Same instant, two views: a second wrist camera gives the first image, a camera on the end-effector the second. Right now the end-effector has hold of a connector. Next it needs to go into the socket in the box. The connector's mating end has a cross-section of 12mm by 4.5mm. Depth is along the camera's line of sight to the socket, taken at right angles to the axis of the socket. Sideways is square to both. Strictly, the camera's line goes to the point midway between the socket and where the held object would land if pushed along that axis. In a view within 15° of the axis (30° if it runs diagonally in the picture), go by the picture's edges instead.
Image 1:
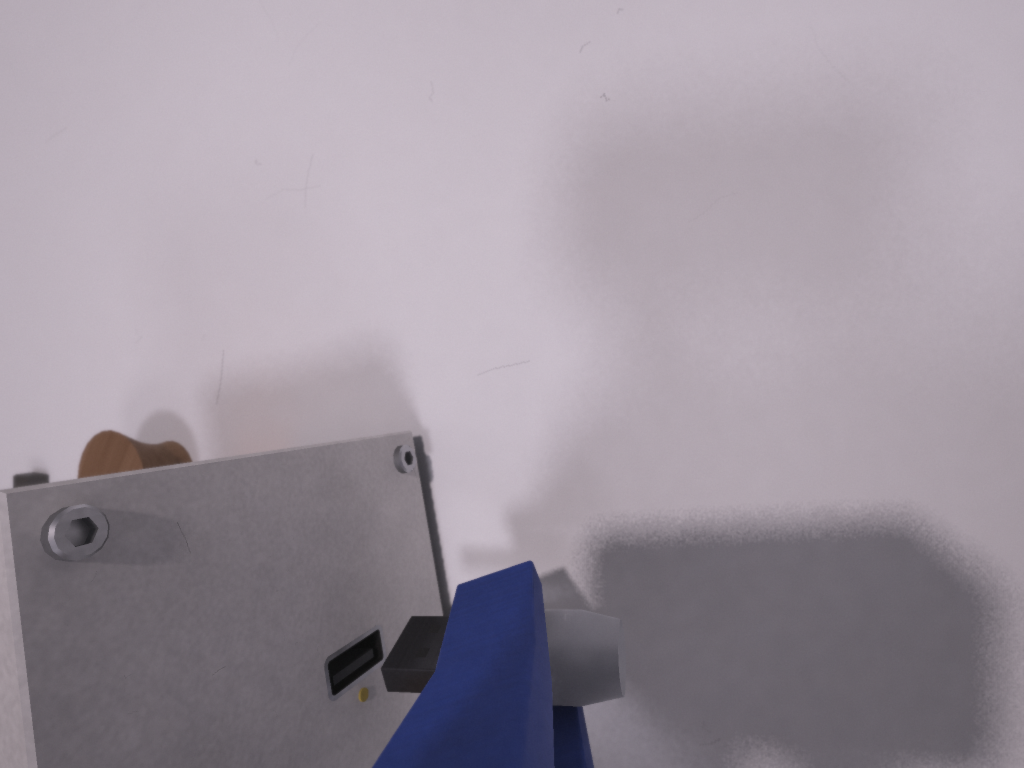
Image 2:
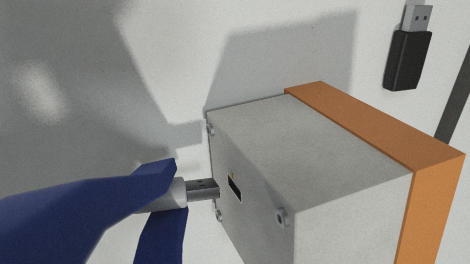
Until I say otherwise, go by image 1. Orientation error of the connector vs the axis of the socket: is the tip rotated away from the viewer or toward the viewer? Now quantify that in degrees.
10° toward
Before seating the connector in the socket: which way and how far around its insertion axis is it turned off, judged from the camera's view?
counterclockwise 17°
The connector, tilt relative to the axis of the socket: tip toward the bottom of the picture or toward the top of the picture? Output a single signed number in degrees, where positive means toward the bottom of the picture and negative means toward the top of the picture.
-1
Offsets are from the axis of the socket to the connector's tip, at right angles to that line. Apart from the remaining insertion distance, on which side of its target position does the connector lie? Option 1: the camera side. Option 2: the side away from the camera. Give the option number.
2
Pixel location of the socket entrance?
(357, 660)
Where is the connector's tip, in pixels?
(399, 651)
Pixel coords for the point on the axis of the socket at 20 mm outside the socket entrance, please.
(464, 660)
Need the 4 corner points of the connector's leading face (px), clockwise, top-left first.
(410, 615), (416, 637), (386, 692), (379, 668)
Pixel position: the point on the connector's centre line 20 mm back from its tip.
(518, 654)
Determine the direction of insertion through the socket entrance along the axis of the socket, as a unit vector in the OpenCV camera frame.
[-0.90, 0.20, 0.40]
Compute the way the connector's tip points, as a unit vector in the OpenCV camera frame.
[-0.96, 0.11, 0.26]
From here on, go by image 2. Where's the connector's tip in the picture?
(216, 187)
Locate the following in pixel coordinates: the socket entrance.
(234, 187)
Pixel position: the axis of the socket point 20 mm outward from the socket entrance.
(182, 203)
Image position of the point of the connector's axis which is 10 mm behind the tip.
(190, 190)
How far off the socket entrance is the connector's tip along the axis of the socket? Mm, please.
5.9 mm
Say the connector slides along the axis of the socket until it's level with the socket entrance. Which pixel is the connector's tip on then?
(231, 183)
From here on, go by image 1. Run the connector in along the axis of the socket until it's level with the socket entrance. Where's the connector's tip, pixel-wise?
(370, 651)
